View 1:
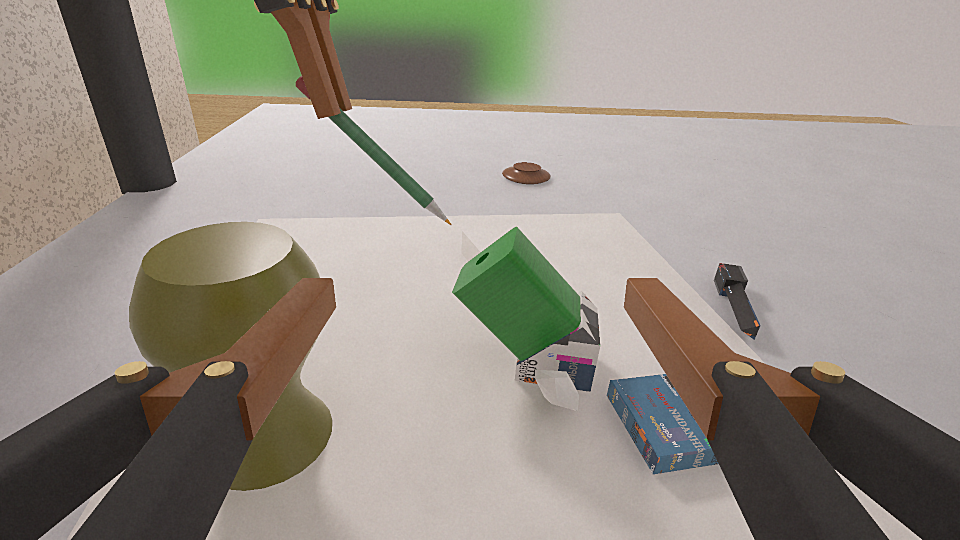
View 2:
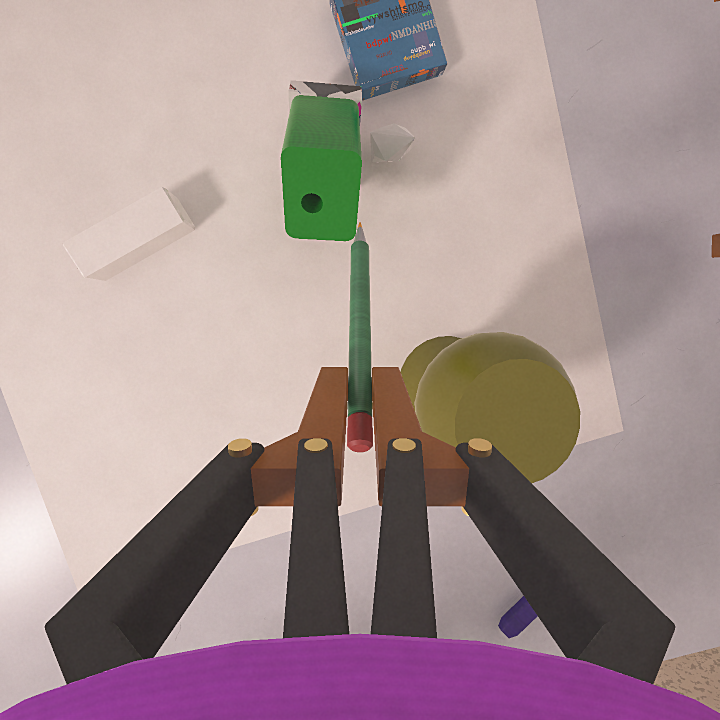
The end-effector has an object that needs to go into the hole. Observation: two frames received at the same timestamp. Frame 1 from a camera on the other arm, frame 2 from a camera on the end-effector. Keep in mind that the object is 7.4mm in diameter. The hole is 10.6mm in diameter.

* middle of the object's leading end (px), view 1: [451, 225]
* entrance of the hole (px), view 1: [482, 258]
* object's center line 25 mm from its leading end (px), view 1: [416, 192]
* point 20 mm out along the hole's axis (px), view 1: [459, 234]
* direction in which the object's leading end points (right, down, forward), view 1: [0.71, 0.67, 0.22]
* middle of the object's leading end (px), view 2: [360, 222]
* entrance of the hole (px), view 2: [312, 203]
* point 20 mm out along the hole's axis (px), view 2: [310, 226]
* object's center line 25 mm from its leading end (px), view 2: [360, 262]
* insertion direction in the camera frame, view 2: [-0.03, -0.77, 0.63]
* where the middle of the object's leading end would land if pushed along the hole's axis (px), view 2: [358, 184]
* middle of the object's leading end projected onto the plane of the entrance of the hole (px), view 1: [490, 266]

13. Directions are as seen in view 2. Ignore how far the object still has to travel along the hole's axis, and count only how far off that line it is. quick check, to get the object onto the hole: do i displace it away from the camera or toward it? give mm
away from the camera, 10.7 mm

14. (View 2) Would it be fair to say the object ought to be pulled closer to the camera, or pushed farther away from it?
pushed

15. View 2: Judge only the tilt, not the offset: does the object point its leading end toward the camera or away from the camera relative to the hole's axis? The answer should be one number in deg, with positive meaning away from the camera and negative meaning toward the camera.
-4

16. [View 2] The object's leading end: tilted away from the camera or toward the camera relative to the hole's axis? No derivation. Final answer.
toward

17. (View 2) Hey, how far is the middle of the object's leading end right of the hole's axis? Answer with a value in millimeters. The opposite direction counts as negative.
22.0
